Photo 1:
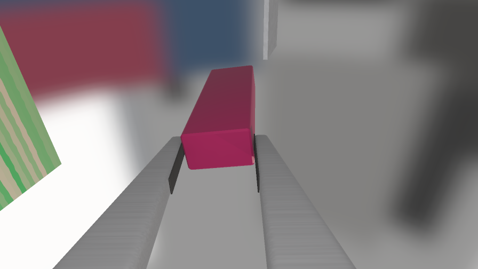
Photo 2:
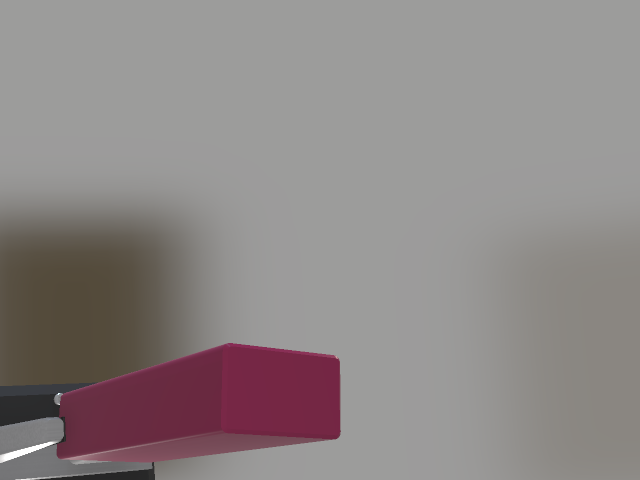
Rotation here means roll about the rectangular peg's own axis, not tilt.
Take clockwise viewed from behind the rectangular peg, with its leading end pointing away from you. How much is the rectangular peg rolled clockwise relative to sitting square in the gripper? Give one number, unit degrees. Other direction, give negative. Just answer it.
-6
